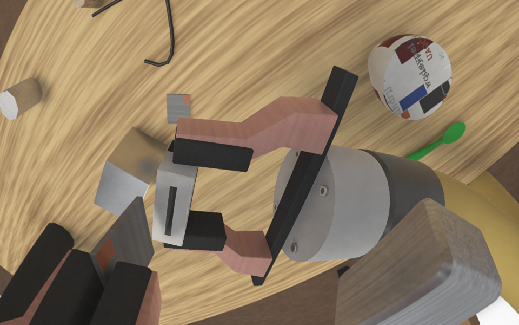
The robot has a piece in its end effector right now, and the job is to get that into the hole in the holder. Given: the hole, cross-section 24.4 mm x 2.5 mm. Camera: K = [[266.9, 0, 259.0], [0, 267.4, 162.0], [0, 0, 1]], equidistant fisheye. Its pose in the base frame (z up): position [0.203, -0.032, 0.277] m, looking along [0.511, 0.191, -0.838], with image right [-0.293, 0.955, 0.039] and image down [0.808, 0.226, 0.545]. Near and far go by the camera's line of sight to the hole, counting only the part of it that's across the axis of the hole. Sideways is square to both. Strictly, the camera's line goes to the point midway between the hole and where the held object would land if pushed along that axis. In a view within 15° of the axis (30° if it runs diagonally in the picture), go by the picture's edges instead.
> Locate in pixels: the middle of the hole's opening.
[170, 213]
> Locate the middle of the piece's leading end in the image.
[146, 226]
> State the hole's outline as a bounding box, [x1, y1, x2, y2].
[164, 185, 177, 236]
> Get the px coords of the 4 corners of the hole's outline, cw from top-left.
[169, 185], [177, 187], [170, 236], [164, 234]
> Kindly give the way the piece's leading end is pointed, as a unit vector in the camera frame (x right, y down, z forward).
[0.00, -0.34, 0.94]
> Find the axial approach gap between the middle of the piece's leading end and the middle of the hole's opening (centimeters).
0.6
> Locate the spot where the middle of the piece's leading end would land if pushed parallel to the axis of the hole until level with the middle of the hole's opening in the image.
[150, 214]
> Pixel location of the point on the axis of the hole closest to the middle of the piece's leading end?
[166, 224]
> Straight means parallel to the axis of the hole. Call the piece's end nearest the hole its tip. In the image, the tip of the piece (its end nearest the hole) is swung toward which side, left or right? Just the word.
right
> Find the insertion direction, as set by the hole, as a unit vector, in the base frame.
[0.06, 0.00, -1.00]
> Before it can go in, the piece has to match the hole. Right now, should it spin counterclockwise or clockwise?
clockwise
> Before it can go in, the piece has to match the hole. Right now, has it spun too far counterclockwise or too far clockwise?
counterclockwise
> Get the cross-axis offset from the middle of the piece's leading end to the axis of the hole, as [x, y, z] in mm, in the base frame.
[-3.0, 7.4, -0.2]
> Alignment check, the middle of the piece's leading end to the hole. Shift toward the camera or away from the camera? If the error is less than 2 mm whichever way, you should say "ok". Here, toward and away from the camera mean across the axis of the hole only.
Toward
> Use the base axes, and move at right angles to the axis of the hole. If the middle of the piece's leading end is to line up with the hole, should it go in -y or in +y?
+y
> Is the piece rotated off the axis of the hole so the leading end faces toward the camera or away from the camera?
Away
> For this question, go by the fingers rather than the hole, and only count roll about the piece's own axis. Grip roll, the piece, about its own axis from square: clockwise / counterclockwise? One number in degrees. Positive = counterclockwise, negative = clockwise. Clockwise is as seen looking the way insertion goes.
+9
